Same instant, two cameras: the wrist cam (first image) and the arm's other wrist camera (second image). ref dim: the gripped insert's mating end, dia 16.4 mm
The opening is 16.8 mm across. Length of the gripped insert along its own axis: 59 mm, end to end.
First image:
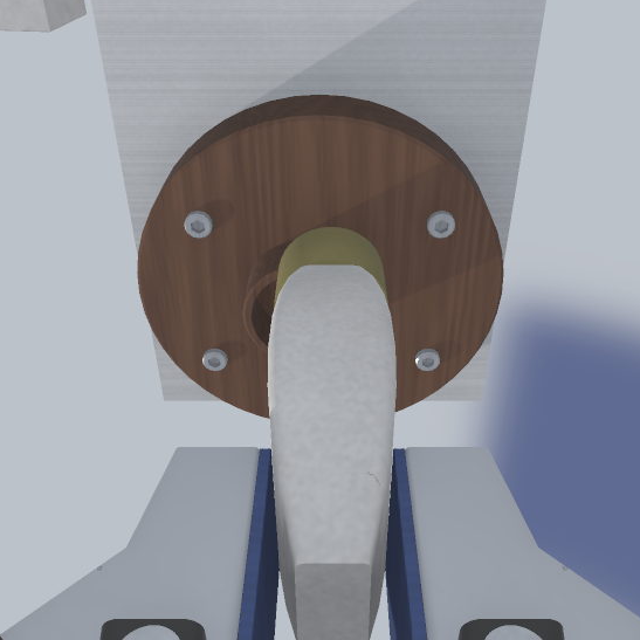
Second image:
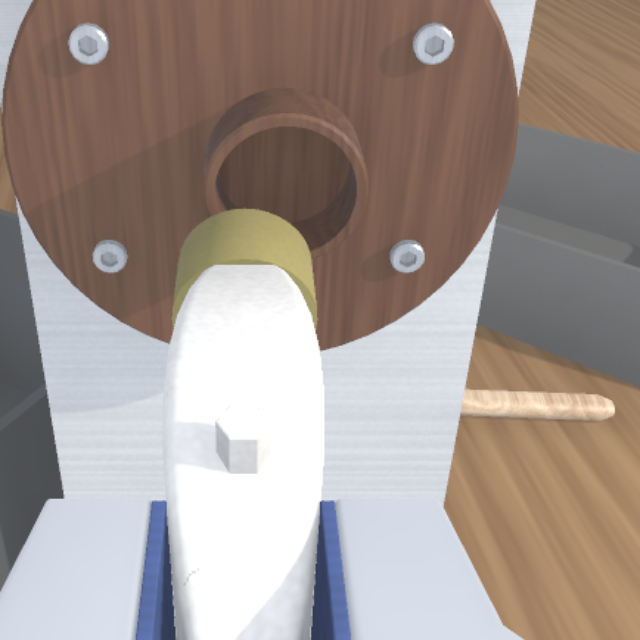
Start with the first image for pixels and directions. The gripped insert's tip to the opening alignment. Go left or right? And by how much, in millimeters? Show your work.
Tip at (330, 272), opening at (302, 318)
Gap along the axis ≈ 0.5 mm
Pushed straight in, it lands at (330, 270)
Its miss has a component of 27.1 px right
Scale that way ≈ 6.19 px/mm
Offset = 27.1 / 6.19 = 4.4 mm
Answer: Left, 4.4 mm

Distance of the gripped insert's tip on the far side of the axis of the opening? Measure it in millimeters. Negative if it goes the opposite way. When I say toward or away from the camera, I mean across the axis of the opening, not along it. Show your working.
The first image: tip at (330, 272), opening at (302, 318)
The second image: tip at (245, 263), opening at (285, 194)
Let g be the gap along the axis, d the offset away from the first image's camera, and s the offset to the right in the first image
s ≈ 4.4 mm
In the first image it looks -7.5 mm out along the axis: 0.58 g + 0.82 d - 0.03 s = -7.5
In the second image it looks 8.0 mm out along the axis: 0.44 g - 0.89 d - 0.14 s = 8.0
Solving: g = 0.6 mm, d = -9.4 mm
Answer: -9.4

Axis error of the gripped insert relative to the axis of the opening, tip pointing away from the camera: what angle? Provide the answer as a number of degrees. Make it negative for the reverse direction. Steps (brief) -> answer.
If it were straight, the gripped insert would be seen about 31° from end-on
It's seen about 29° from end-on
Its tail end leans 31 - 29 = 2° towards the camera, so its tip points away from the camera
Answer: 2
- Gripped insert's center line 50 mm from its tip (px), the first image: (332, 524)
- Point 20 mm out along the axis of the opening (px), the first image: (296, 399)
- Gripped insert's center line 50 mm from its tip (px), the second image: (243, 618)
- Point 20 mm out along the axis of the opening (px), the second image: (293, 282)
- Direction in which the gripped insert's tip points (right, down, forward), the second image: [0.00, -0.60, 0.80]
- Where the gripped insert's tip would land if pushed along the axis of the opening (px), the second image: (245, 261)
